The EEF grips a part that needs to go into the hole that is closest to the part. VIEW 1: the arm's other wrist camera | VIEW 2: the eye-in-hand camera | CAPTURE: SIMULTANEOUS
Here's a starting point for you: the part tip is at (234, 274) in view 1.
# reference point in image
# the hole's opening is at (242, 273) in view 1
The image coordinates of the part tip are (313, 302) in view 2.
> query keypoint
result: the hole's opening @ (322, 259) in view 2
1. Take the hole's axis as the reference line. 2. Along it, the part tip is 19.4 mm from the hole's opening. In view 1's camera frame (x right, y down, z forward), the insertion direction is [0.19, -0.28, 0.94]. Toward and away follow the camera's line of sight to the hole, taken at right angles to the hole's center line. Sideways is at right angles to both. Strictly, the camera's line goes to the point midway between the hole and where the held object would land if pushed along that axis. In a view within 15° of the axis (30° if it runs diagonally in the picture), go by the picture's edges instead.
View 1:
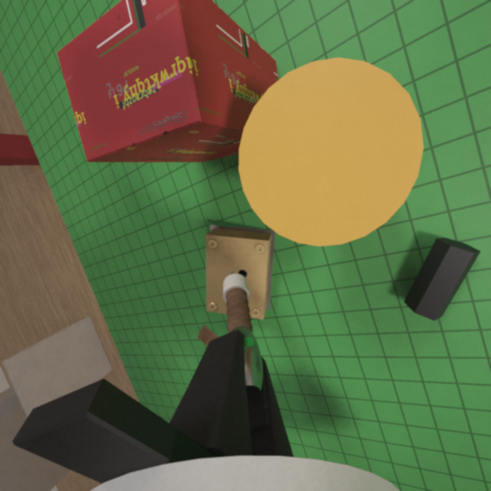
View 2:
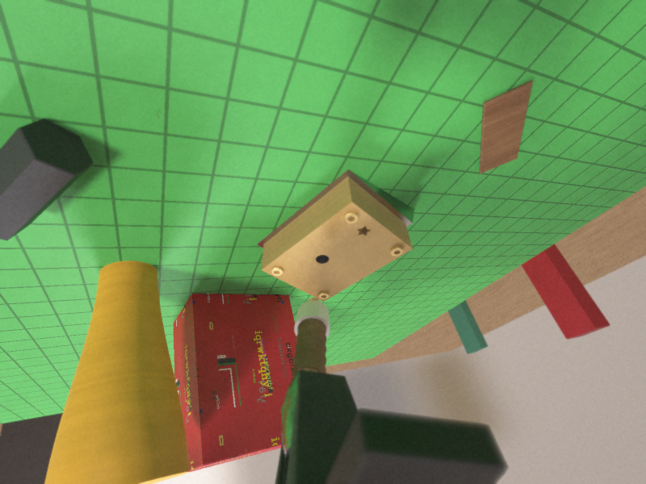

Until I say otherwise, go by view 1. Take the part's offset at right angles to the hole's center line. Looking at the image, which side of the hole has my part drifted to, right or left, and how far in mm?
Left, 4.7 mm
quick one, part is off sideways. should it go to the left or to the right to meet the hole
to the right
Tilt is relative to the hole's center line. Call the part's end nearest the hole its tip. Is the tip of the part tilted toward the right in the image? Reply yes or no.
no
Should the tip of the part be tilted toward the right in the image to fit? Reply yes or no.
yes
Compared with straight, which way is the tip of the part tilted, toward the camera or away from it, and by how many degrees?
Toward the camera, 5.6°
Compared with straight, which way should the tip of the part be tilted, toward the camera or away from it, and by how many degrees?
Away from the camera, 5.6°
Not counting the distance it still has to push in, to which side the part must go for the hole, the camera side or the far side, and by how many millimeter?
To the far side, 7.1 mm.
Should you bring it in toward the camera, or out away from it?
Out away from it
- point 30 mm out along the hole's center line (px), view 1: (232, 295)
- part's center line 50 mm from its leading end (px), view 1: (242, 346)
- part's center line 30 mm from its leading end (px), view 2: (310, 350)
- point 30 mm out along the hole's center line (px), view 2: (325, 314)
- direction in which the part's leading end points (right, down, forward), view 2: [0.02, -0.43, 0.90]
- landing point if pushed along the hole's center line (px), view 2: (312, 268)
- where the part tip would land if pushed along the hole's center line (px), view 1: (240, 262)
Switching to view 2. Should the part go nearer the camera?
Yes
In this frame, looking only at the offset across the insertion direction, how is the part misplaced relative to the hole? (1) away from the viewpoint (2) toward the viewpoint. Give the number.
1
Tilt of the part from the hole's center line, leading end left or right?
right
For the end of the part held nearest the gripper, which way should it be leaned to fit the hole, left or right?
right
